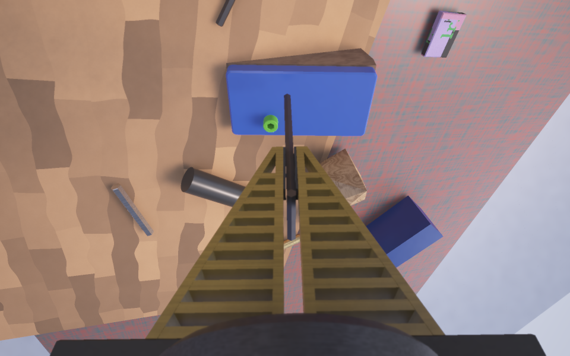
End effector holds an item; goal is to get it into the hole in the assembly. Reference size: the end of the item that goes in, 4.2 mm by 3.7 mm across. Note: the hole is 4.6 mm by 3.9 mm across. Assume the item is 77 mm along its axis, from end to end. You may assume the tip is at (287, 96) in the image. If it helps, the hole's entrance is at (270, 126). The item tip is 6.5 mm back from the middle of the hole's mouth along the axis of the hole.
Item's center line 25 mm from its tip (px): (288, 122)
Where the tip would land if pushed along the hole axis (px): (287, 90)
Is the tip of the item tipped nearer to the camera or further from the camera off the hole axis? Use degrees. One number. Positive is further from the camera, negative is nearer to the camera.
-1
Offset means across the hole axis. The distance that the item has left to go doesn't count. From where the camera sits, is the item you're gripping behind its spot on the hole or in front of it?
In front
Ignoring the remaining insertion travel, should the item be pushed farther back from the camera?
Yes.
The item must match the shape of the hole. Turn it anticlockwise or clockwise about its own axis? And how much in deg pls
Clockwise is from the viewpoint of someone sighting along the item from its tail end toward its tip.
Can't tell exactly from this view: somewhere between 27° clockwise and 14° anticlockwise. A closer look or another angle would help.
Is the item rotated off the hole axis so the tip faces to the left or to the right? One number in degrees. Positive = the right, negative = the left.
-1
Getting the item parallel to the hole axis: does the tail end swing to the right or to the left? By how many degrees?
1° left
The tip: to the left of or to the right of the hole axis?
Right
